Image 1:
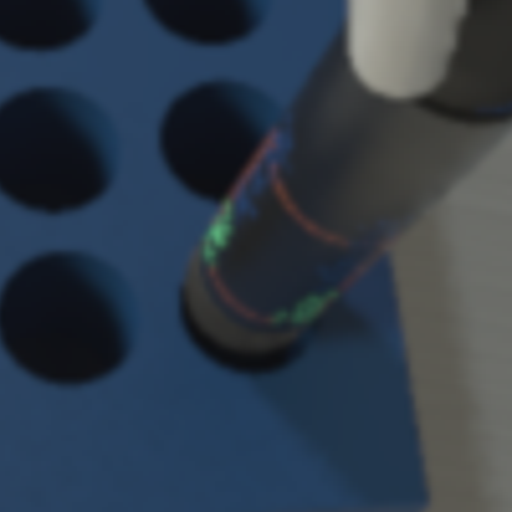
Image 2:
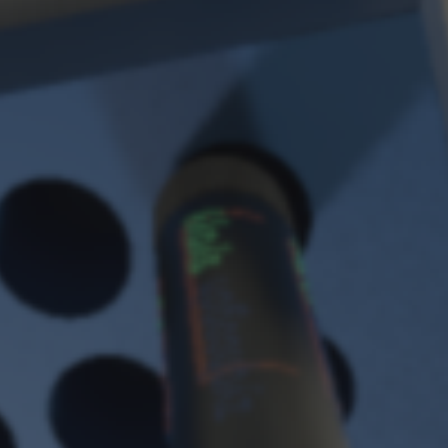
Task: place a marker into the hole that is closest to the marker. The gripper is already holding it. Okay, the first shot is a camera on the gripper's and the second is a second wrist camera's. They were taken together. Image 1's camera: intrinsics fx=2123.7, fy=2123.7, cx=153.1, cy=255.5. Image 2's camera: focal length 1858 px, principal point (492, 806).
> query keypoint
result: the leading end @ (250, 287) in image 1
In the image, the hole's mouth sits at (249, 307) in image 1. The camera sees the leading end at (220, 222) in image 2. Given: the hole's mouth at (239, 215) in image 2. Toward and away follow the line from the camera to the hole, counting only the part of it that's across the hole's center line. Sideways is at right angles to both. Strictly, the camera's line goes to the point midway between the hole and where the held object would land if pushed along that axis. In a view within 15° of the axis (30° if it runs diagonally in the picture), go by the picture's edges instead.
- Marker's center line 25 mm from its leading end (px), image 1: (298, 229)
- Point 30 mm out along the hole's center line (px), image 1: (310, 177)
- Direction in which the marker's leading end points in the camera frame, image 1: [-0.12, 0.21, 0.97]
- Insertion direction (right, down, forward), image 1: [-0.13, 0.38, 0.92]
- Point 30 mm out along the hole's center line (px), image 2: (196, 344)
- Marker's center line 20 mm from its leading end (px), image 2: (234, 302)
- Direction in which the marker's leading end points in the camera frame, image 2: [-0.17, -0.59, 0.79]
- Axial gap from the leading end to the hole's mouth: 1 mm
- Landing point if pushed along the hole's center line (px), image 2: (222, 218)
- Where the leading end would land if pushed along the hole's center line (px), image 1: (248, 291)
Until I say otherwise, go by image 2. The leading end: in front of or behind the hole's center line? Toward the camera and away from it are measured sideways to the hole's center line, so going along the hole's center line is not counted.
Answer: Behind
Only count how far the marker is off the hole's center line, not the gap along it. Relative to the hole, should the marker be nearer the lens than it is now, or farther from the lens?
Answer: Nearer
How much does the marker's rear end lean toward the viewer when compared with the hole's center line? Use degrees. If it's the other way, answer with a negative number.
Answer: +4.6
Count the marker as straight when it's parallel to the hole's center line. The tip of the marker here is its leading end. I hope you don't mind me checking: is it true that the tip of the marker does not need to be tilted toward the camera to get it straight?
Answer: No
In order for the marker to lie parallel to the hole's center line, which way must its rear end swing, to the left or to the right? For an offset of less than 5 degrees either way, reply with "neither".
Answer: Left
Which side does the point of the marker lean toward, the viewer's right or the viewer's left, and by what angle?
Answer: The viewer's left, 9.4°
